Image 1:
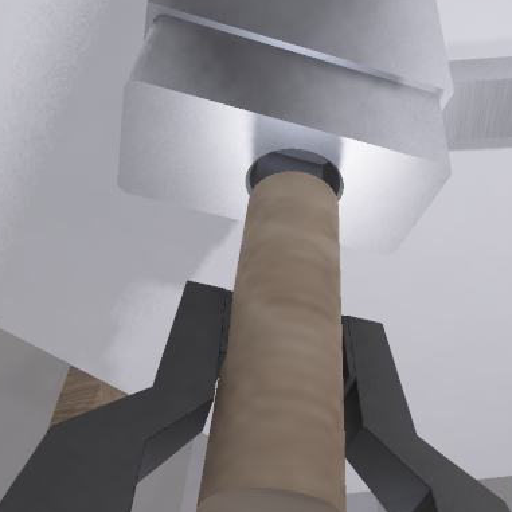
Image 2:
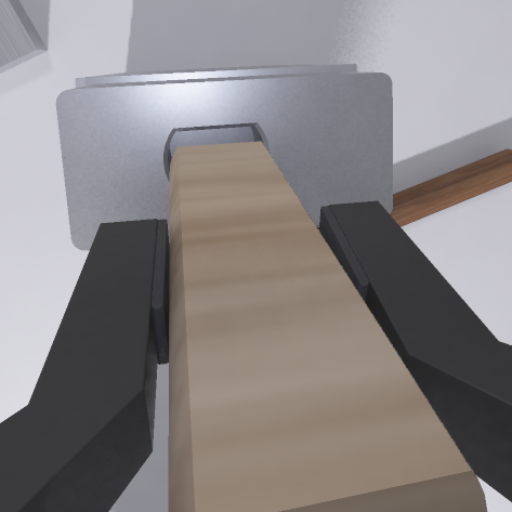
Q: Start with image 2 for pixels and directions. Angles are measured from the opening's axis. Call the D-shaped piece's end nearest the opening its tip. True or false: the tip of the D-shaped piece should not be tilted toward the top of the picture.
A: True
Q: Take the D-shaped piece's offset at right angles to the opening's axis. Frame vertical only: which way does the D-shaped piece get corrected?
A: Toward the top
